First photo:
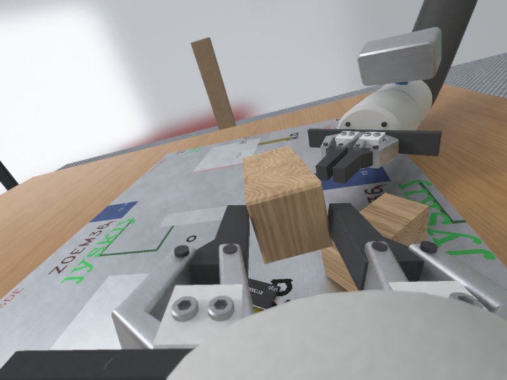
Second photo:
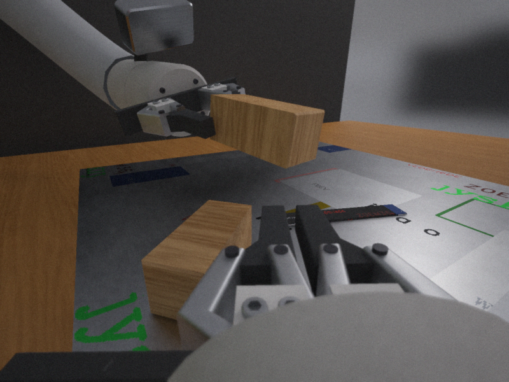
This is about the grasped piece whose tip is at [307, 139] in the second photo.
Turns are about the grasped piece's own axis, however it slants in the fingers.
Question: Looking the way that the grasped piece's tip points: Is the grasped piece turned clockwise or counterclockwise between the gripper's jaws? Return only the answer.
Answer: counterclockwise
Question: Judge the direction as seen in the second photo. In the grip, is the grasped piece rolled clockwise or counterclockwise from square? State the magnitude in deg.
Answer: clockwise, 14 degrees
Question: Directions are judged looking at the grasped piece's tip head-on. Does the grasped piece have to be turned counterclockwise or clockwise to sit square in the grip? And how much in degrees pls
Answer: counterclockwise, 14 degrees
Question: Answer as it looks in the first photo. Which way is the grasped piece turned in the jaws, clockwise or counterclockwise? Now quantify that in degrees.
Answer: counterclockwise, 14 degrees
